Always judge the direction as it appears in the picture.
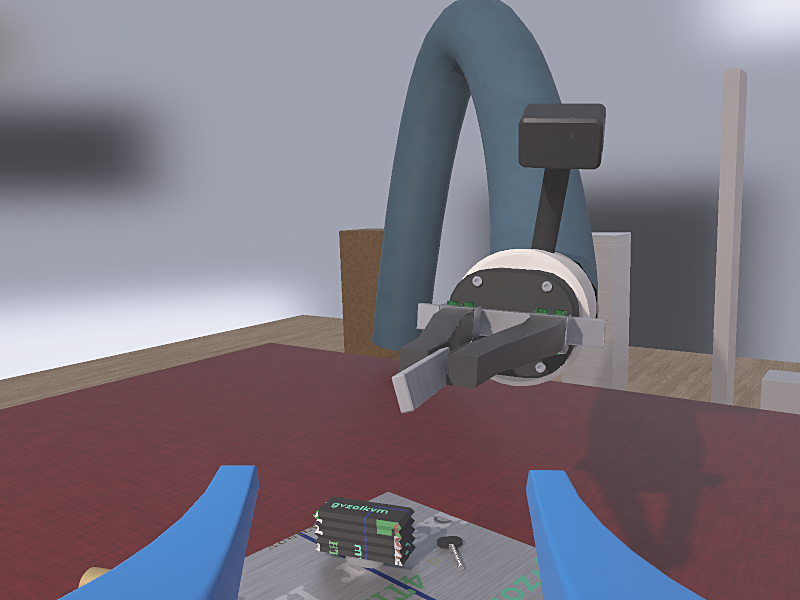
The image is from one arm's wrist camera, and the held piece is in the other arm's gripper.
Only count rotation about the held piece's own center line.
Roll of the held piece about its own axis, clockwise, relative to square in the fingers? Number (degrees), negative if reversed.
-19
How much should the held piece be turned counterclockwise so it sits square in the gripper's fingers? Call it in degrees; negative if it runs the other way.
-19
